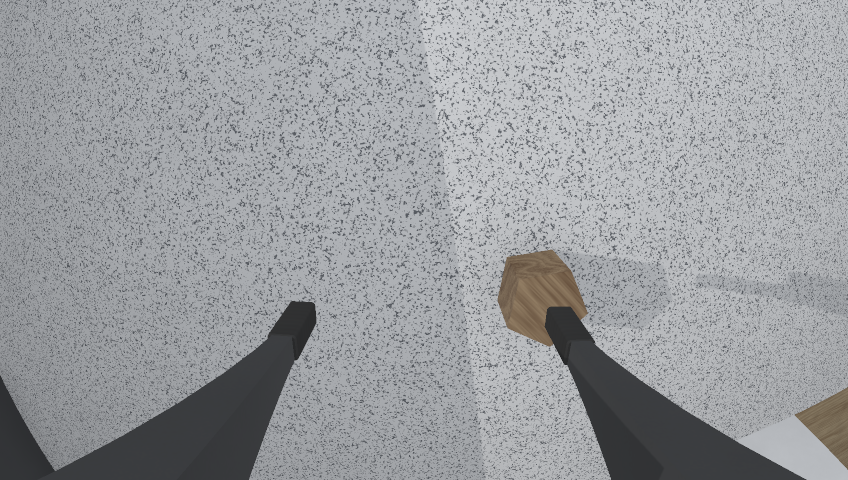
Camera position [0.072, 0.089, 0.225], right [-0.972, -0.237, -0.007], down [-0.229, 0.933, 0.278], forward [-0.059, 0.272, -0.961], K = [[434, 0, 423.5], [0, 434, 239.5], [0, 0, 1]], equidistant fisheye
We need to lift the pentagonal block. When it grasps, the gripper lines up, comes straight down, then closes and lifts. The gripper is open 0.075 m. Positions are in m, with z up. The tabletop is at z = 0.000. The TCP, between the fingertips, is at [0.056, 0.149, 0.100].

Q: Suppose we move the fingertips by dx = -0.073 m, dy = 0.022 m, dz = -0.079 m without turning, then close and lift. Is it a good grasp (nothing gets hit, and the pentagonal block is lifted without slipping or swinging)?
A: Yes

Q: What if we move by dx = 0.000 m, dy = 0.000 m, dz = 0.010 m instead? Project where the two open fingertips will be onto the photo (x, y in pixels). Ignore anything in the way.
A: [308, 327] and [553, 331]

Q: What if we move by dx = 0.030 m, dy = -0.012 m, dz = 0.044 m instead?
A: [165, 314] and [486, 330]
